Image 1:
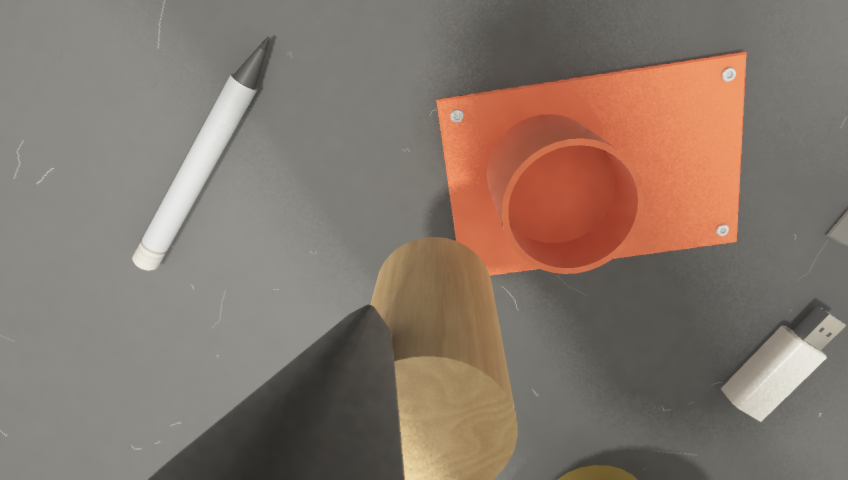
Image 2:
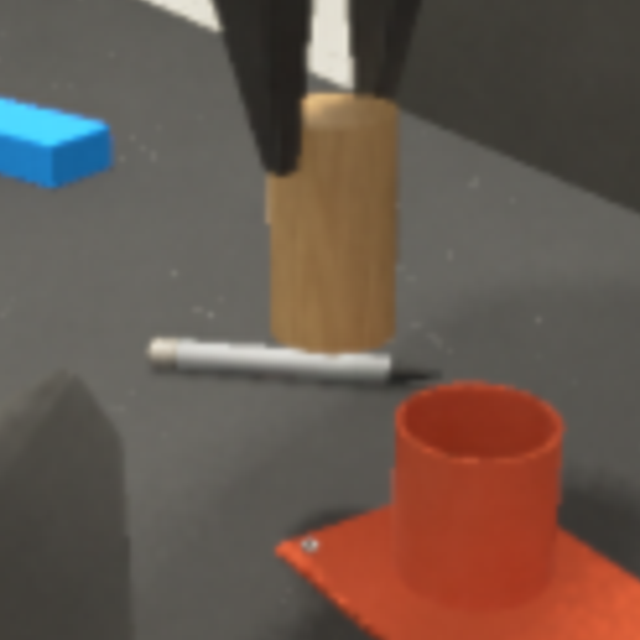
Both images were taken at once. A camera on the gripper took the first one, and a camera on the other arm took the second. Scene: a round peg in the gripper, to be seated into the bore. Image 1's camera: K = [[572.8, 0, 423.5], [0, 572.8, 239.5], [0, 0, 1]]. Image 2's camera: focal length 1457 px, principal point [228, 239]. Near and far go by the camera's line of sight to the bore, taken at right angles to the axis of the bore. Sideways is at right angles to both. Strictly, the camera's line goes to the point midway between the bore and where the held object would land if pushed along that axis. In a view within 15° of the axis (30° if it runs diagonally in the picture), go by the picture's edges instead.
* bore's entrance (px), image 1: [572, 209]
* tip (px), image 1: [433, 291]
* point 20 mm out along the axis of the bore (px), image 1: [594, 237]
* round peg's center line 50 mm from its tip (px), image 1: [429, 422]
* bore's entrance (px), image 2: [478, 421]
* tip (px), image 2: [333, 329]
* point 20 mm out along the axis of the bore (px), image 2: [482, 338]
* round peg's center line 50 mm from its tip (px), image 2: [333, 121]
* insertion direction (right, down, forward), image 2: [0.02, 0.93, 0.37]
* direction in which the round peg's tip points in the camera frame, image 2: [0.02, 0.94, 0.34]
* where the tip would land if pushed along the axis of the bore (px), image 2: [332, 370]
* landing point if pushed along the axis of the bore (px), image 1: [433, 273]

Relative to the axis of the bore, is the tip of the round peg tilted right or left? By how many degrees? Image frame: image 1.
right, 1.5 degrees

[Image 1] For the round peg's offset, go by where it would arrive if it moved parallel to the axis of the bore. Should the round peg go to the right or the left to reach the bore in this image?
The right

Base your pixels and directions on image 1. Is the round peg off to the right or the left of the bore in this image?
The left

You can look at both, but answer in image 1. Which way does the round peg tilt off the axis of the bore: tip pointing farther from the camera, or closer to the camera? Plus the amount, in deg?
farther, 1.2 degrees

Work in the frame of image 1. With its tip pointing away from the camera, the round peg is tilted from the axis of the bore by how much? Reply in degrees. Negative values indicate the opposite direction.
1.2

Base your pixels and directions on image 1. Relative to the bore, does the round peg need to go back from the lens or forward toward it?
Forward toward the lens, 4.7 mm.

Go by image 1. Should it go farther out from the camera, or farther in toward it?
Farther in toward the camera, 4.7 mm.

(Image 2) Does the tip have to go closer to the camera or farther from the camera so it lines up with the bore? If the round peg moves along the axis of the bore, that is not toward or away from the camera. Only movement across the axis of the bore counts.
closer

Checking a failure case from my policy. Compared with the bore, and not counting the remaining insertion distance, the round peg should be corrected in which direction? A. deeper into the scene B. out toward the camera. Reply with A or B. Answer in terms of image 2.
B

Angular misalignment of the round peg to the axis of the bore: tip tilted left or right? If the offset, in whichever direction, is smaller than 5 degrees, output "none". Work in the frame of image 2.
none
